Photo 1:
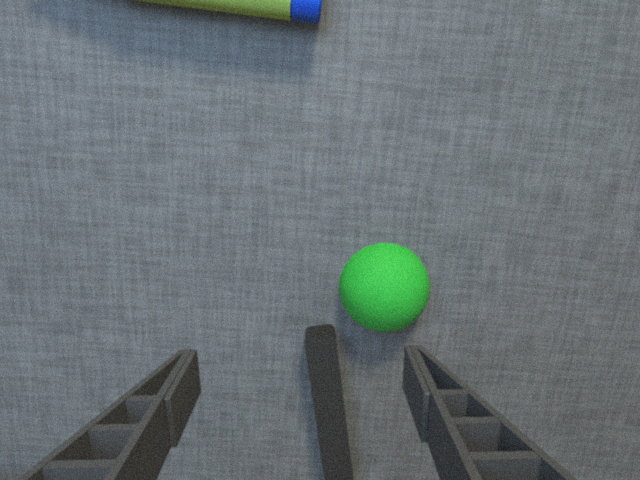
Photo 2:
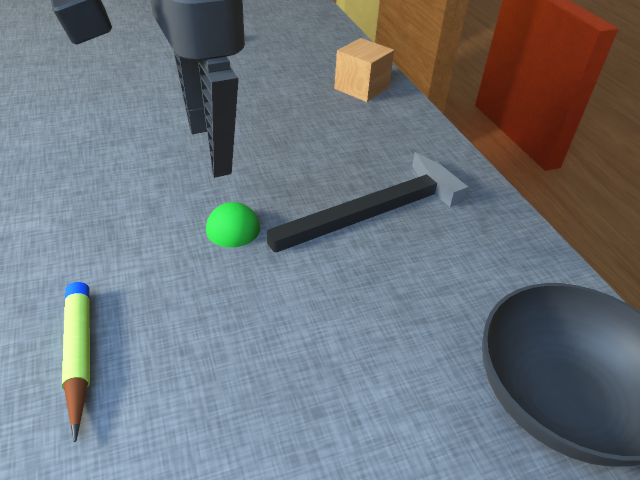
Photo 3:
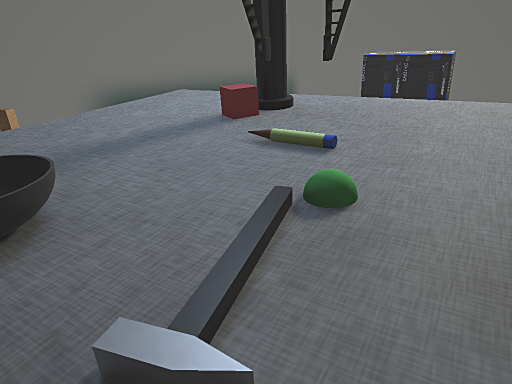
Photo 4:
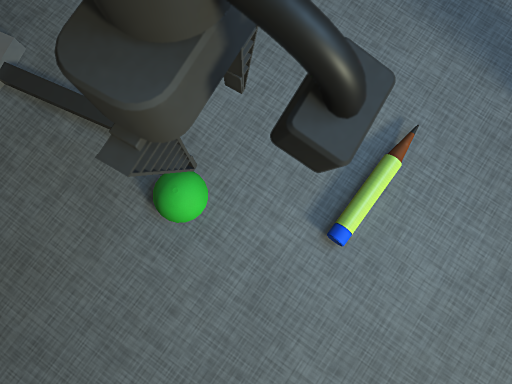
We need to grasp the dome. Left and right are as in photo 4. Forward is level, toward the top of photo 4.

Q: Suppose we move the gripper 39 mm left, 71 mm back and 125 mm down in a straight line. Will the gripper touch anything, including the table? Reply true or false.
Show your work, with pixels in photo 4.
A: Path of the gripper's tip: (211, 124) to (183, 242)
Height above the table: 125 mm to 0 mm
After 128 mm, a finger hits the dome at (196, 200).
Answer: true
